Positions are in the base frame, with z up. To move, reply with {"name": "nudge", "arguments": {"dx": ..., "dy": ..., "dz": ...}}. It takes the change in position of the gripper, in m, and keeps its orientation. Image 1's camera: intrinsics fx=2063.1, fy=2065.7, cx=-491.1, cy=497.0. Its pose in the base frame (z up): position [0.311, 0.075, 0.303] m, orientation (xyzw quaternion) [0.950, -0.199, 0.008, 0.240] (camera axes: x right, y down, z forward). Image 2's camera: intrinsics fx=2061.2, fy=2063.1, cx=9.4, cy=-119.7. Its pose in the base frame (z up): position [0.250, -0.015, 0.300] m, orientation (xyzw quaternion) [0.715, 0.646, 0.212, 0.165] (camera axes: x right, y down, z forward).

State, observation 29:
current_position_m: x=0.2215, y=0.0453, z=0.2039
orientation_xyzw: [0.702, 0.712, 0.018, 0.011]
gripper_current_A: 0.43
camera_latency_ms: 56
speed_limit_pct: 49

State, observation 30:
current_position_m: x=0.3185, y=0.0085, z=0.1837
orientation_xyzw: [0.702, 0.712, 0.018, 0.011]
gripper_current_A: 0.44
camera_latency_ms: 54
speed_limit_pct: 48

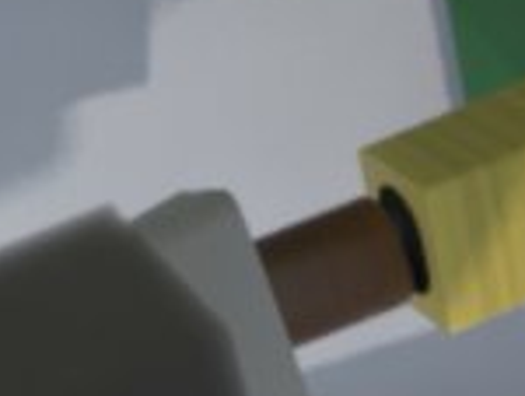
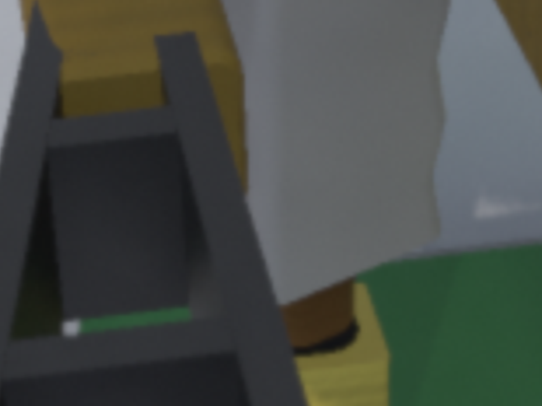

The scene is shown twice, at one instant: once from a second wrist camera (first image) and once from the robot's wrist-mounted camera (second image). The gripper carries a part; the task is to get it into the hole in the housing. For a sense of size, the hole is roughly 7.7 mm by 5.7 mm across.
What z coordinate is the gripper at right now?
0.1837 m

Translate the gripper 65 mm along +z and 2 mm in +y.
{"name": "nudge", "arguments": {"dx": 0.0000, "dy": 0.0020, "dz": 0.0650}}

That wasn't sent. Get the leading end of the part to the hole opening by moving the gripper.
{"name": "nudge", "arguments": {"dx": 0.0012, "dy": 0.0001, "dz": -0.0001}}
